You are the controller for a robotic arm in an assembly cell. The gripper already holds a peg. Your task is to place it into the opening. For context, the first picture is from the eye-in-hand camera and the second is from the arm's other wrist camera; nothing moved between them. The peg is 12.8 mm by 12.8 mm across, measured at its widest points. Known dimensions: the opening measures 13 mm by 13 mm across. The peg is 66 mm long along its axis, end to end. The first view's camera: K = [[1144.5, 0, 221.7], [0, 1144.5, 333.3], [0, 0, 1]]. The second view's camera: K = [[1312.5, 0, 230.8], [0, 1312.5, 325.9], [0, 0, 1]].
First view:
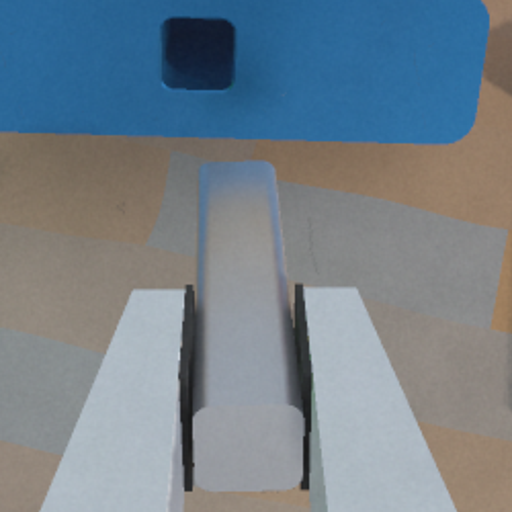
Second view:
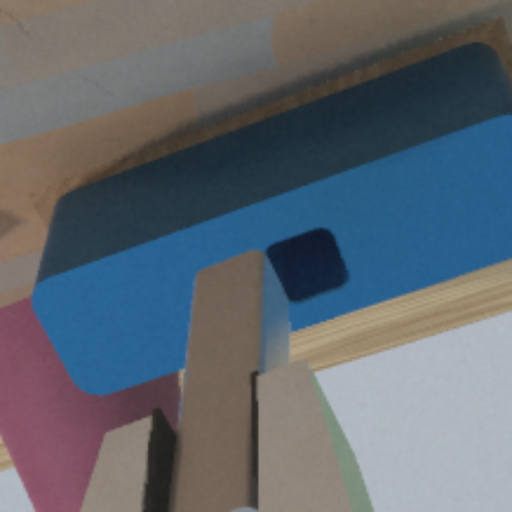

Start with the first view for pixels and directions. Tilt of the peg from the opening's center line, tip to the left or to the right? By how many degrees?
1° left
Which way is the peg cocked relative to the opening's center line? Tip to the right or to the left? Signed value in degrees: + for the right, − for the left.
-1
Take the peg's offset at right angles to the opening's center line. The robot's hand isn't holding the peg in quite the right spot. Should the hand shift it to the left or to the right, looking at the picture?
It should shift it to the left.
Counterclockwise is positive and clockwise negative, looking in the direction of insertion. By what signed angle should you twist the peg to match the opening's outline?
-3°
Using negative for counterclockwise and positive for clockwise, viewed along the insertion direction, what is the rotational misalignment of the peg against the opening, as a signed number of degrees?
-3°
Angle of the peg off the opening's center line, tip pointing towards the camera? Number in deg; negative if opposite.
+2
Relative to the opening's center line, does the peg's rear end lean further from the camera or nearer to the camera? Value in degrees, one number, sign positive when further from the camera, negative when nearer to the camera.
+2
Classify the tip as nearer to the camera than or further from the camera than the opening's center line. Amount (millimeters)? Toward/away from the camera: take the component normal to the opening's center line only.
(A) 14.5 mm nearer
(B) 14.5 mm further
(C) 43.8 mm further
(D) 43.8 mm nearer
B
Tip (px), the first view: (236, 197)
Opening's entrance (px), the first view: (197, 55)
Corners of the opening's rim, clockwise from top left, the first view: (161, 18), (234, 20), (232, 91), (161, 89)
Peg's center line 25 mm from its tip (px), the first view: (240, 273)
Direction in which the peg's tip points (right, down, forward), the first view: [-0.01, -0.55, 0.84]
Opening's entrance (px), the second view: (307, 266)
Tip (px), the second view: (242, 292)
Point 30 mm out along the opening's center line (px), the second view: (316, 353)
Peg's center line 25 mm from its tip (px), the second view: (237, 374)
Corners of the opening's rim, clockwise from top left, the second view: (262, 249), (328, 225), (352, 283), (286, 305)
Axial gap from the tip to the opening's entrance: 28.3 mm
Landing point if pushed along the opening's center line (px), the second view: (240, 214)
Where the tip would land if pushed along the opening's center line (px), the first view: (236, 133)
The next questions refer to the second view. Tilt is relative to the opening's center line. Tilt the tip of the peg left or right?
Left
